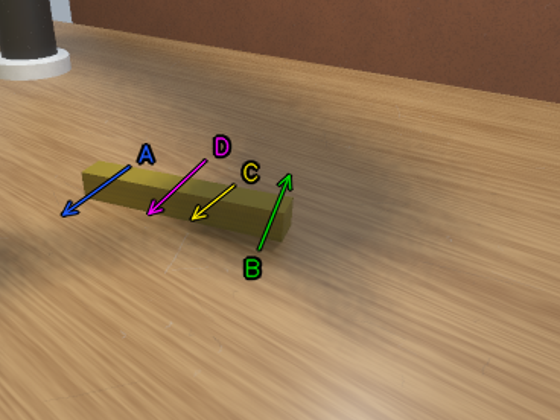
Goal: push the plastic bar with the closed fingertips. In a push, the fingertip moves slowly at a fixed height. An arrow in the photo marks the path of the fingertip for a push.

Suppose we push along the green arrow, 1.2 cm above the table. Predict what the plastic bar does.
It slides, and turns counterclockwise by about 40° (seen from above).
